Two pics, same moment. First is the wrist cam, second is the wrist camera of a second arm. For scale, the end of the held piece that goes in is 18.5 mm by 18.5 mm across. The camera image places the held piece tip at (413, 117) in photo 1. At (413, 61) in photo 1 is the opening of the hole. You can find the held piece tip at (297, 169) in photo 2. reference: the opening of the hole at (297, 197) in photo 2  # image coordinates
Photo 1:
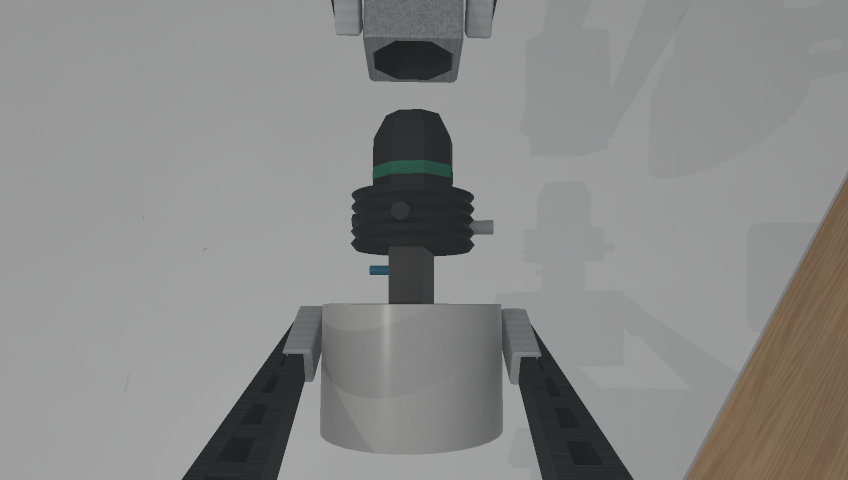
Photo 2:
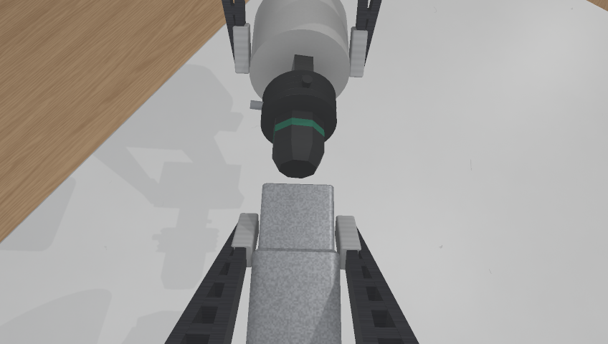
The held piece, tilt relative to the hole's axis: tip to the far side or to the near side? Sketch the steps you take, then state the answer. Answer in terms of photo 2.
Tip at (297, 169)
50 mm back along its center line: (299, 68)
If it were straight, that would be at (300, 61)
The difference has a component of 6.0 px to the far side
At about 1.59 px/mm, that's 6.0 / 1.59 = 3.8 mm
Its rear end leans asin(3.8 / 50) = 4° that way, so its tip points to the near side
Final answer: Near side
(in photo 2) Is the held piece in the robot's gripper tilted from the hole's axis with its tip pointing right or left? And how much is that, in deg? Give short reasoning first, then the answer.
Tip at (297, 169)
50 mm back along its center line: (299, 68)
If it were straight, that would be at (300, 61)
The difference has a component of 1.0 px left
At about 2.37 px/mm, that's 1.0 / 2.37 = 0.4 mm
Its rear end leans asin(0.4 / 50) = 0° that way
Final answer: 0°
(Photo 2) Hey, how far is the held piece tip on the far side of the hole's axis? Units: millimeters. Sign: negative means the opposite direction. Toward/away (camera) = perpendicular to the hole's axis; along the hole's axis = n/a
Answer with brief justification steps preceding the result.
Photo 2: tip at (297, 169), hole at (297, 197)
Photo 1: tip at (413, 117), hole at (413, 61)
Let g be the gap along the axis, d the offset away from photo 2's camera, and s the offset to the right in photo 2
s ≈ -0.3 mm
In photo 2 it looks 10.0 mm out along the axis: 0.93 g - 0.38 d = 10.0
In photo 1 it looks 13.2 mm out along the axis: 0.88 g + 0.47 d = 13.2
Solving: g = 12.6 mm, d = 4.5 mm
Final answer: +4.5
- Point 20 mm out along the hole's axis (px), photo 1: (412, 140)
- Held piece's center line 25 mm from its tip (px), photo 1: (413, 218)
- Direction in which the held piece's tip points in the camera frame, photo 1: [0.00, -0.99, 0.11]
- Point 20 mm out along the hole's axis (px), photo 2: (299, 145)
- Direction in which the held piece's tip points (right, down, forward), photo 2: [-0.01, 0.87, -0.50]
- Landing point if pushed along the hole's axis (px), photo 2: (296, 201)
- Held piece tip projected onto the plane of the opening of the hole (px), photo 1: (414, 70)
